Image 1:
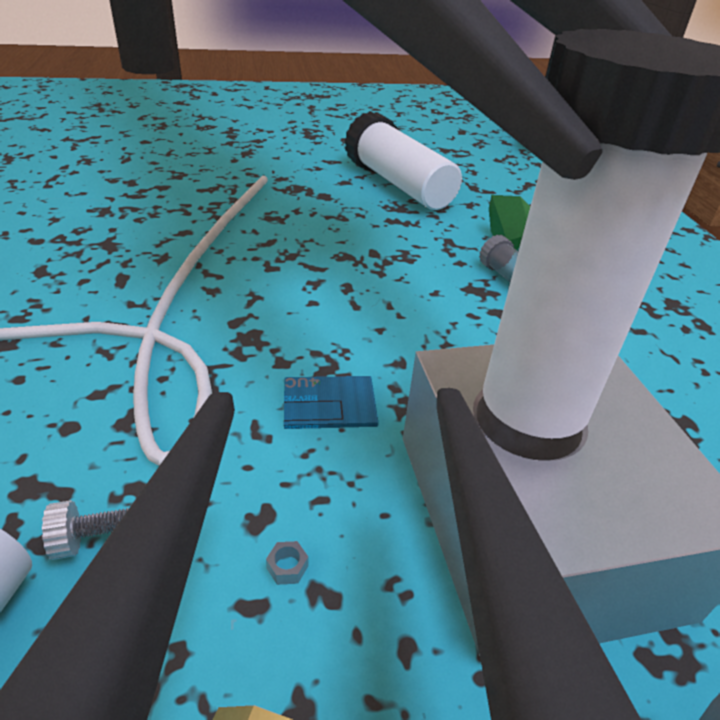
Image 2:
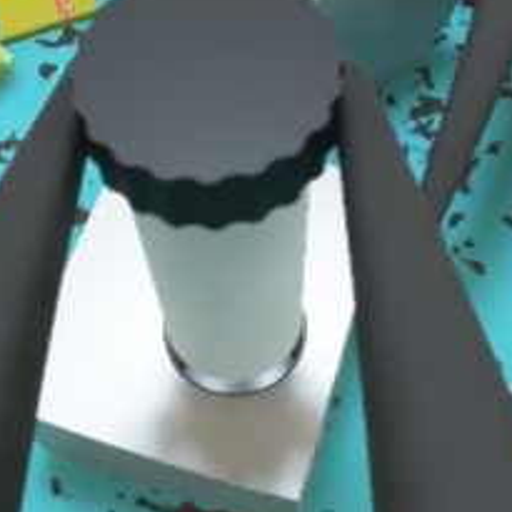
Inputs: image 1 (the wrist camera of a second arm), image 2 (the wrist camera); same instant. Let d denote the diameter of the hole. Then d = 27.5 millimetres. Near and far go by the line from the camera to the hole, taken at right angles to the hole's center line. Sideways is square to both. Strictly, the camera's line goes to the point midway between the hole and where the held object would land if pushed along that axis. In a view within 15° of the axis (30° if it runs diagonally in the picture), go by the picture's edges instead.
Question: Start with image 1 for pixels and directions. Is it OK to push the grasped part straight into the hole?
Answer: Yes. It's lined up and straight, so push it straight in.
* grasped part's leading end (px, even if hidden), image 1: (535, 401)
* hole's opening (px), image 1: (529, 417)
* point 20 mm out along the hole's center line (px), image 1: (550, 358)
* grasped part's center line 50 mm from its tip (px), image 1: (598, 220)
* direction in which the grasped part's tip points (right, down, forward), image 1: [-0.06, 0.77, 0.63]
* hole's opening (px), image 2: (235, 327)
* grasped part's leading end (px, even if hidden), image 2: (233, 317)
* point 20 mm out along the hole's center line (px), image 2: (231, 288)
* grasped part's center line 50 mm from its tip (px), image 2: (219, 191)
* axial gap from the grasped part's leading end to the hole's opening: 5.5 mm
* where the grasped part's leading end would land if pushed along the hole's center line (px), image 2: (234, 328)
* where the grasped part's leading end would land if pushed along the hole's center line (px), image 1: (529, 417)
